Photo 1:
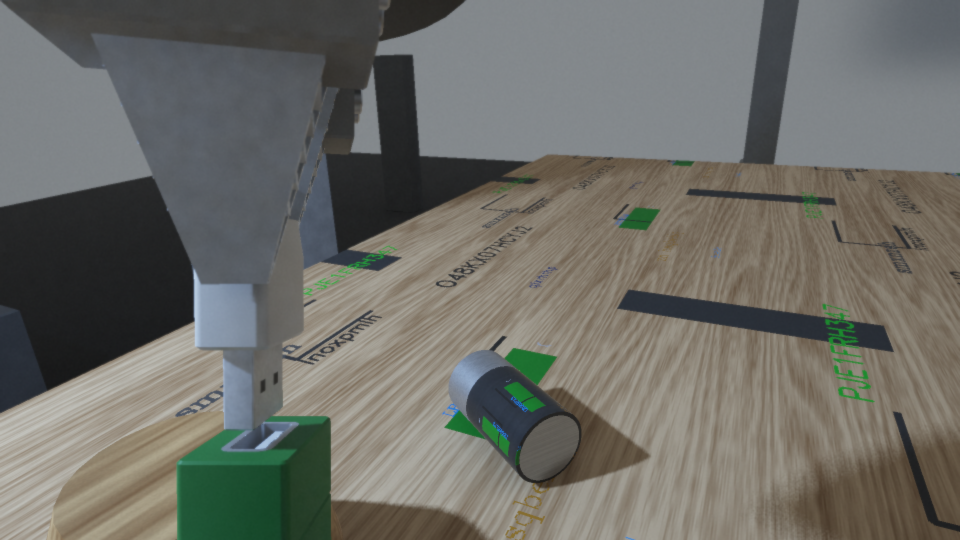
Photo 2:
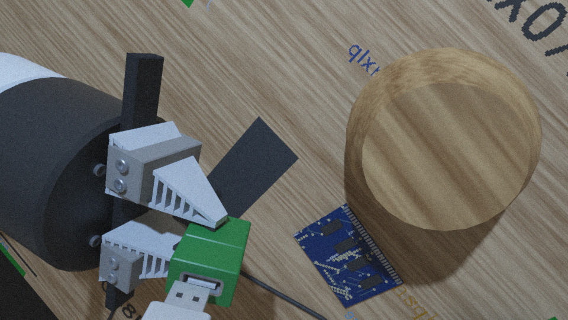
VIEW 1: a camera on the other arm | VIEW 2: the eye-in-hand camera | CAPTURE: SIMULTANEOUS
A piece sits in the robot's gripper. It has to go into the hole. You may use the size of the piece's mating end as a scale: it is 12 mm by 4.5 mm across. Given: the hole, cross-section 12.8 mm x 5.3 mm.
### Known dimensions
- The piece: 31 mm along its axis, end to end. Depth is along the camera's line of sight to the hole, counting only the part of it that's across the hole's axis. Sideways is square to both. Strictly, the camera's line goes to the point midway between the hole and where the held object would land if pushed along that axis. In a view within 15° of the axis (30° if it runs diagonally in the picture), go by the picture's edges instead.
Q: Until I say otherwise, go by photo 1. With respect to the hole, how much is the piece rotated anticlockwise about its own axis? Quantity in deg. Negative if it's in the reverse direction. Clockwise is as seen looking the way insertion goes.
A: 0
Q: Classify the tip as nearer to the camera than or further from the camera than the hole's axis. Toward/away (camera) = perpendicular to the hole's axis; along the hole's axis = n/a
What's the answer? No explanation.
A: Nearer
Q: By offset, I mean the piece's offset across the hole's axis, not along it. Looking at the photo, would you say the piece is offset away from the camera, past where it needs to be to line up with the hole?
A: No
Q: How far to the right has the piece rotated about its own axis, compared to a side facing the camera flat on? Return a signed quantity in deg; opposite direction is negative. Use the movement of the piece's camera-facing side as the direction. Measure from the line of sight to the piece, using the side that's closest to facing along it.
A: -22
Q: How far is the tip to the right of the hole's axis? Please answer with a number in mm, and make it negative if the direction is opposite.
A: -1.1
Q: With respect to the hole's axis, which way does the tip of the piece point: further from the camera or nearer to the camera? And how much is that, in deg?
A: Further, 1°
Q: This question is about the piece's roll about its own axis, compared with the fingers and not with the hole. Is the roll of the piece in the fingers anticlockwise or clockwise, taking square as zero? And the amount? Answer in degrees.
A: Clockwise, 16°
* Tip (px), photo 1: [255, 418]
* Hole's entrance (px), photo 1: [262, 435]
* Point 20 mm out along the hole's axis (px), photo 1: [262, 309]
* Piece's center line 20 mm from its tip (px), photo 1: [254, 289]
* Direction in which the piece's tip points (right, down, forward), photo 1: [0.00, 1.00, 0.03]
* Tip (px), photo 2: [192, 289]
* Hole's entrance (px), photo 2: [201, 284]
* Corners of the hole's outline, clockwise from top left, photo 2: [183, 273], [221, 282], [218, 294], [181, 285]
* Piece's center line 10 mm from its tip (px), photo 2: [181, 313]
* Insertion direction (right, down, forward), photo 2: [0.04, -0.38, 0.93]
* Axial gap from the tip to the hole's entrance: 3.3 mm
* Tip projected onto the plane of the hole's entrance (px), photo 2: [194, 281]
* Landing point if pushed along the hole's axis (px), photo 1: [255, 440]
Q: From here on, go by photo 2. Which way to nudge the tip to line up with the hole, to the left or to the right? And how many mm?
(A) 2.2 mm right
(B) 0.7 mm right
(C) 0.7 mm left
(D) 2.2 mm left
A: A
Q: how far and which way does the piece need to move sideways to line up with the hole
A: 2.2 mm right
